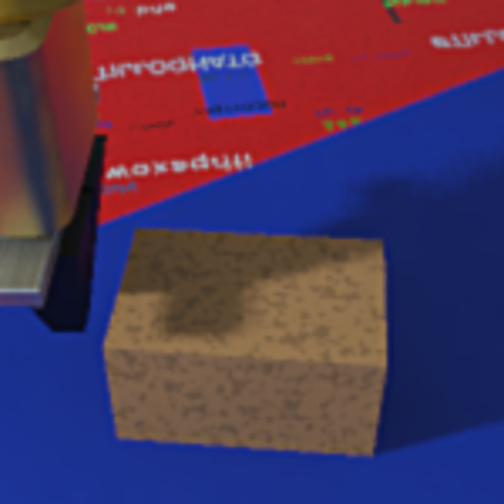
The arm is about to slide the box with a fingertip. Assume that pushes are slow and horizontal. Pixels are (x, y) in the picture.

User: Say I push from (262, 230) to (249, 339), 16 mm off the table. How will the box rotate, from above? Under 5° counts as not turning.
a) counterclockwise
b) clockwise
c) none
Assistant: c

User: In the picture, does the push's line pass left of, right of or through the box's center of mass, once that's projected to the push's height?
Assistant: Through it
